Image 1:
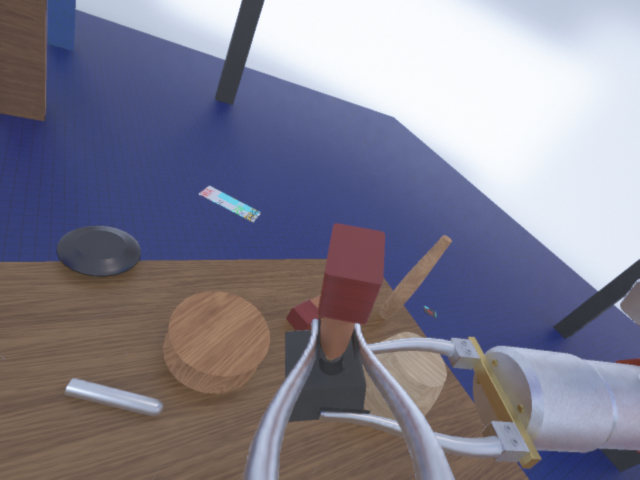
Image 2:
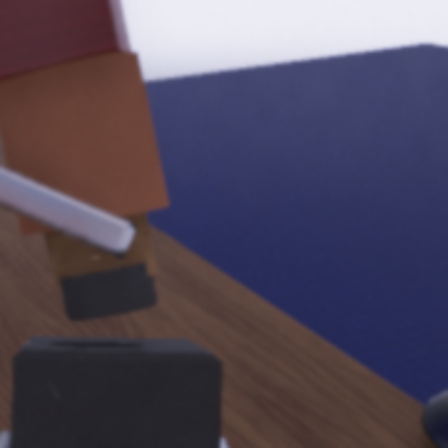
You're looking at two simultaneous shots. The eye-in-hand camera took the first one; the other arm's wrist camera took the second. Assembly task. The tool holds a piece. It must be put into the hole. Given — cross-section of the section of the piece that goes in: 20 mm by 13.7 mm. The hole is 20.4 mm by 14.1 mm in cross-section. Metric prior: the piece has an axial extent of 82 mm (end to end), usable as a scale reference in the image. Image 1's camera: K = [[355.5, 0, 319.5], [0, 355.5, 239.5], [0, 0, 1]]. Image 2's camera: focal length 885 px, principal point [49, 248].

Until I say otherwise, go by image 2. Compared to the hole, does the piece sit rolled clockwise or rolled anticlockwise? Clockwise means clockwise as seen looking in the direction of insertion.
Clockwise
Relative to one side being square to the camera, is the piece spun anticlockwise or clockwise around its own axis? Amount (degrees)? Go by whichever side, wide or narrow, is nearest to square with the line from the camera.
12° clockwise
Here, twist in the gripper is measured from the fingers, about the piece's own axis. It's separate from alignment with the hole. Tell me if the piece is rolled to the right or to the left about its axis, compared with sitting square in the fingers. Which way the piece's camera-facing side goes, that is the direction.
Left
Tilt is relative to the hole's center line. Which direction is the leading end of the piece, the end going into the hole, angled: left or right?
right
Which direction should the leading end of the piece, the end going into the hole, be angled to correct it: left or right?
left
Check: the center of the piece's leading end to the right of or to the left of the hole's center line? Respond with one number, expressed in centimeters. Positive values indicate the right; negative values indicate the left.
0.4
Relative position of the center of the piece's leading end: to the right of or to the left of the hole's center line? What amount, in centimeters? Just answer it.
0.4 cm right
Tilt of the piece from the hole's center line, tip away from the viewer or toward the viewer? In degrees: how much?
5° away
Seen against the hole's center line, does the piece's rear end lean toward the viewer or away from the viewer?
Toward
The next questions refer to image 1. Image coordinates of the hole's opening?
[331, 359]
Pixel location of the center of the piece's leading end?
[331, 346]
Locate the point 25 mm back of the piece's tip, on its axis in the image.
[337, 324]
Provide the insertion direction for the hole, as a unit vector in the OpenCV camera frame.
[0.00, 0.82, 0.57]
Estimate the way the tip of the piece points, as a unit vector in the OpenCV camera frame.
[-0.10, 0.68, 0.73]
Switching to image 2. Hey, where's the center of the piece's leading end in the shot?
[112, 311]
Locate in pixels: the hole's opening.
[95, 344]
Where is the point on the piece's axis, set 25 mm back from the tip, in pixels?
[89, 196]
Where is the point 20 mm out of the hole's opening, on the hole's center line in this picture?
[96, 251]
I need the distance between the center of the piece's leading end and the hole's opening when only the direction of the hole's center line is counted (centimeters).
0.7
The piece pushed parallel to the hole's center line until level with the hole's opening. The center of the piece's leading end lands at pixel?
[112, 345]
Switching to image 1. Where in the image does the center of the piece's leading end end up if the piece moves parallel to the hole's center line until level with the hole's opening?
[330, 354]
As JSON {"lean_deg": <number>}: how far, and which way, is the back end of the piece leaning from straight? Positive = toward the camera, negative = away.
{"lean_deg": 12}
